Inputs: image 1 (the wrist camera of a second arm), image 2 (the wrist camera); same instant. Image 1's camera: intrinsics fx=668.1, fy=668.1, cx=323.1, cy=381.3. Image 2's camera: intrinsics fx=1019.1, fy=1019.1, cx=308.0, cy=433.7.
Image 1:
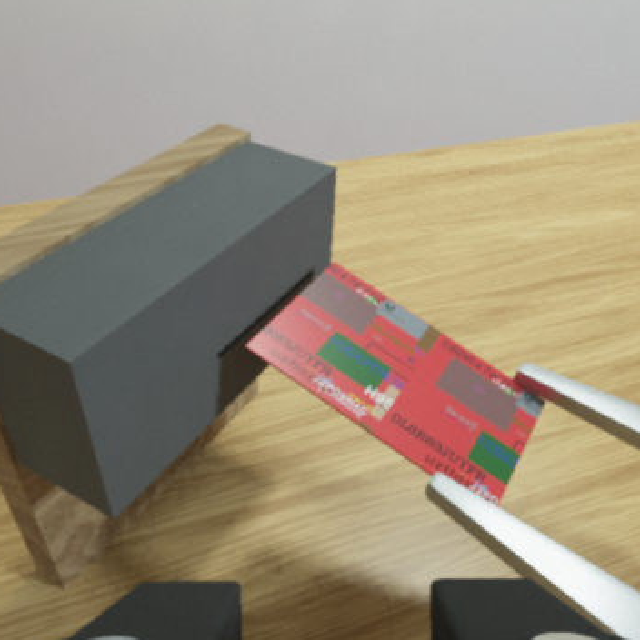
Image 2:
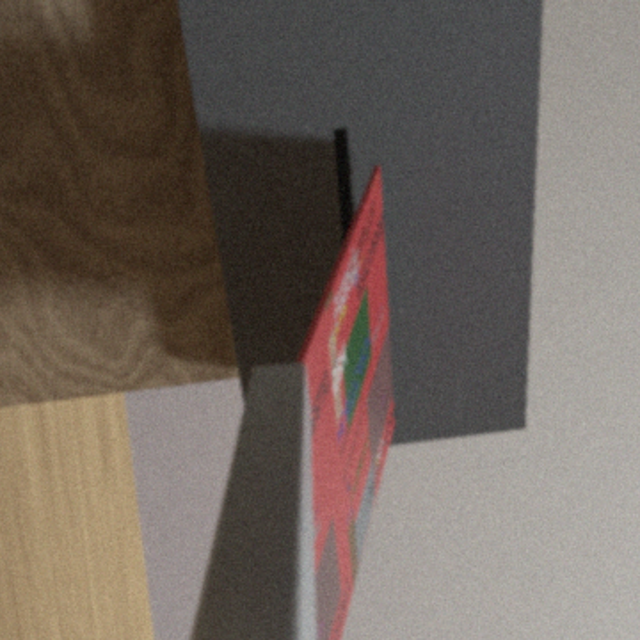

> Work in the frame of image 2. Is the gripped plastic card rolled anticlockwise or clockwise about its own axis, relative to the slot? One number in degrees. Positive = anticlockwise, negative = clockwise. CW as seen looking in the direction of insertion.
0
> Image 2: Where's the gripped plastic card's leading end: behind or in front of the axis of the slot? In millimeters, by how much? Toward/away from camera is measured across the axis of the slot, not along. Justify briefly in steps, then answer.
Image 2: tip at (385, 305), slot at (351, 274)
Image 1: tip at (293, 300), slot at (268, 311)
Let g be the gap along the axis, d the offset away from image 2's camera, and s the offset to the right in image 2
s ≈ 4.5 mm
In image 2 it looks 7.0 mm out along the axis: 0.47 g + 0.88 d - 0.02 s = 7.0
In image 1 it looks 5.9 mm out along the axis: 0.89 g + 0.28 d - 0.36 s = 5.9
Solving: g = 7.1 mm, d = 4.3 mm
Final answer: 4.3 mm behind
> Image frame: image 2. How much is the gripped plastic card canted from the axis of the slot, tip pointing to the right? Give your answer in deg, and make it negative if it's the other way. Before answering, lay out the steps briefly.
Tip at (385, 305)
50 mm back along its center line: (331, 485)
If it were straight, that would be at (435, 477)
The difference has a component of 102.9 px to the left
At about 6.98 px/mm, that's 102.9 / 6.98 = 14.7 mm
Its tail end leans asin(14.7 / 50) = 17° that way, so its tip points to the right
Final answer: +17
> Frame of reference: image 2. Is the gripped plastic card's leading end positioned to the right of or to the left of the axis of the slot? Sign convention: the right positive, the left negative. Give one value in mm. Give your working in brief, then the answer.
Tip at (385, 305), slot at (351, 274)
Gap along the axis ≈ 7.1 mm
Pushed straight in, it lands at (380, 287)
Its miss has a component of 24.3 px to the right
Scale that way ≈ 5.39 px/mm
Offset = 24.3 / 5.39 = 4.5 mm
Final answer: +4.5
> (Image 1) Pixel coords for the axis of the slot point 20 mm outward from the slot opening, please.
(321, 332)
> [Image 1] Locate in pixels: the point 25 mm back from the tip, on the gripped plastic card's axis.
(357, 344)
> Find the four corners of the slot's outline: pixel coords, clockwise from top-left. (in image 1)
(216, 354), (312, 269), (312, 275), (217, 360)
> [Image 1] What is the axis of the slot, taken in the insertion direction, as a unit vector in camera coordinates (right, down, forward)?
[-0.86, -0.37, 0.34]
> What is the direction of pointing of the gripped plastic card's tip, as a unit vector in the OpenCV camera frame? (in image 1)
[-0.82, -0.56, 0.12]
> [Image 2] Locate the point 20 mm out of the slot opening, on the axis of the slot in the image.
(365, 329)
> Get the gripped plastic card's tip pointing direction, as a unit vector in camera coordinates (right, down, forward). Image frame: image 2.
[0.22, -0.62, 0.76]
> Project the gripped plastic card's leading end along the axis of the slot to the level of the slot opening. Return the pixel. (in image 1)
(274, 293)
